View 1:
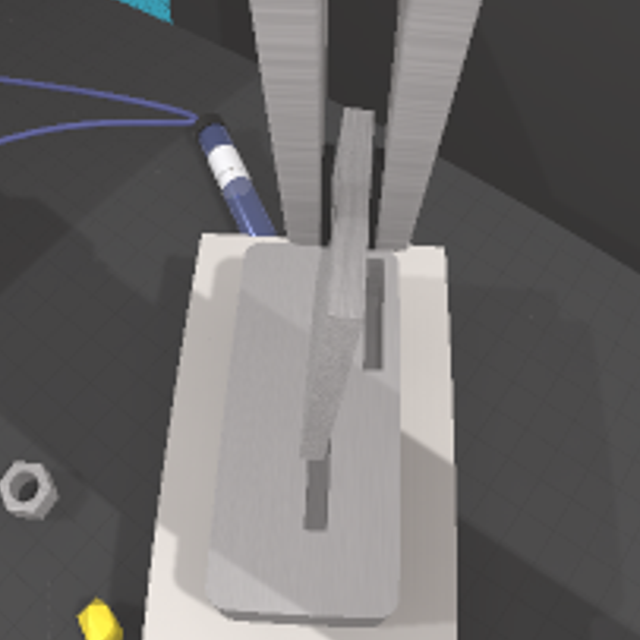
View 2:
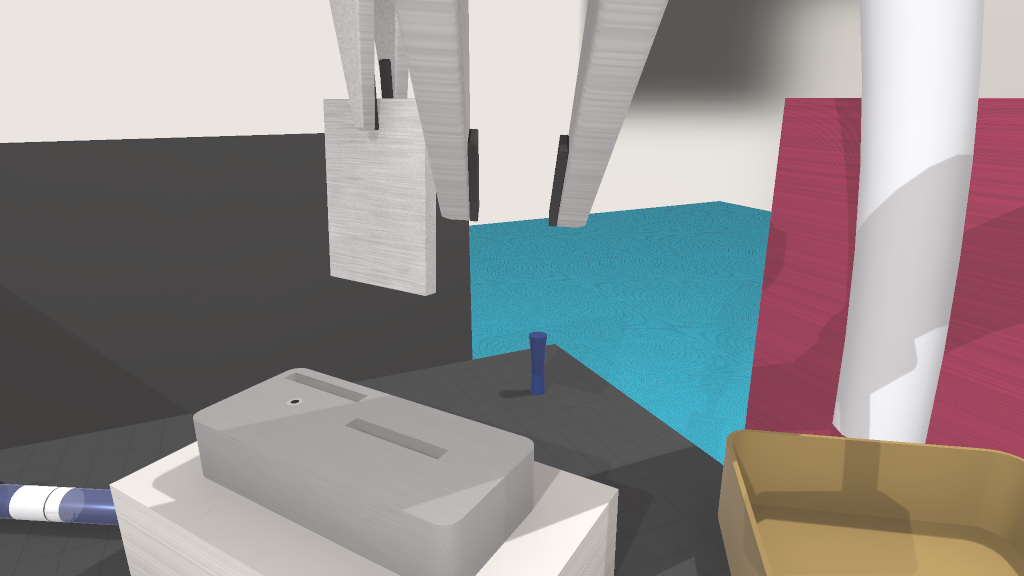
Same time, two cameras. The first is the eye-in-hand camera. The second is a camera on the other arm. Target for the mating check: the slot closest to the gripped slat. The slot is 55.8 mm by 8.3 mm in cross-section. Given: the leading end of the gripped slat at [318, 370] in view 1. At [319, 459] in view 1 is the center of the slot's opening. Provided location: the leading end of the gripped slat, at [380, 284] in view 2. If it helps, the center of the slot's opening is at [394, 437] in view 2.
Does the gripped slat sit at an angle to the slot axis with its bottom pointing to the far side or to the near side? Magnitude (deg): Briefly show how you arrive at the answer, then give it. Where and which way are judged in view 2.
If it were straight, the gripped slat would be seen about 73° from end-on
It's seen about 76° from end-on
Its tail end leans 76 - 73 = 3° to the far side, so its bottom points to the near side
Answer: Near side, 3 deg
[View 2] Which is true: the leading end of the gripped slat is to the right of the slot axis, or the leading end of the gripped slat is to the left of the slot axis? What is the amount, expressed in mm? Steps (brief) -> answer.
Bottom at [380, 284], slot at [394, 437]
Gap along the axis ≈ 74.4 mm
Pushed straight in, it lands at [392, 439]
Its miss has a component of 2.7 px left
Scale that way ≈ 2.23 px/mm
Offset = 2.7 / 2.23 = 1.2 mm
Answer: Left, 1.2 mm
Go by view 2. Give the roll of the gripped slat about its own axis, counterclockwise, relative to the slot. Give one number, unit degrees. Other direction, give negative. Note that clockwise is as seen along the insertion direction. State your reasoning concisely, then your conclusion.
Across its bottom, its midline runs from [336, 274] to [430, 294]
Matched to the slot, that would run from [335, 275] to [431, 294]
So it's rolled about 1° clockwise
Answer: -1
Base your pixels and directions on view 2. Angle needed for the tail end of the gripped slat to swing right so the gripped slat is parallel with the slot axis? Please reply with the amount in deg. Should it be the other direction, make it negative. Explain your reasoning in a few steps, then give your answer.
Bottom at [380, 284]
50 mm back along its center line: [378, 163]
If it were straight, that would be at [372, 163]
The difference has a component of 6.3 px right
At about 2.56 px/mm, that's 6.3 / 2.56 = 2.5 mm
Its tail end leans asin(2.5 / 50) = 3° that way, so its bottom points left
Answer: -3
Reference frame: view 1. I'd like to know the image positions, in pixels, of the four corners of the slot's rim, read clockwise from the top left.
[312, 393], [332, 394], [326, 531], [304, 530]
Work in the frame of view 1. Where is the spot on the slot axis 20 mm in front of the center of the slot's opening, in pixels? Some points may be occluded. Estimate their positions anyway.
[320, 440]
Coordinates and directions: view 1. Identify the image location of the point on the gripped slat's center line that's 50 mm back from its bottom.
[339, 270]
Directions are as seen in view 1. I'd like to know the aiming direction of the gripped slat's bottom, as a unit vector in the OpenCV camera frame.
[-0.12, 0.51, 0.85]
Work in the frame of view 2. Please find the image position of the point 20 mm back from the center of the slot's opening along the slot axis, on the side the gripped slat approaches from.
[392, 398]
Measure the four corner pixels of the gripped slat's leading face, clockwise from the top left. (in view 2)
[330, 276], [341, 273], [436, 293], [425, 296]
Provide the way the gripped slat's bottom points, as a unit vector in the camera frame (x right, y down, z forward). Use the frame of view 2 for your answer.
[-0.03, 0.97, 0.24]
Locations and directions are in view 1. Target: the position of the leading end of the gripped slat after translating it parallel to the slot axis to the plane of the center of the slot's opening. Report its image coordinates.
[314, 460]
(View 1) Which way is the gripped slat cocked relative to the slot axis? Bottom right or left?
Left
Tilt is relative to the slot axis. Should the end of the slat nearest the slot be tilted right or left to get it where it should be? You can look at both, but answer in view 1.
right
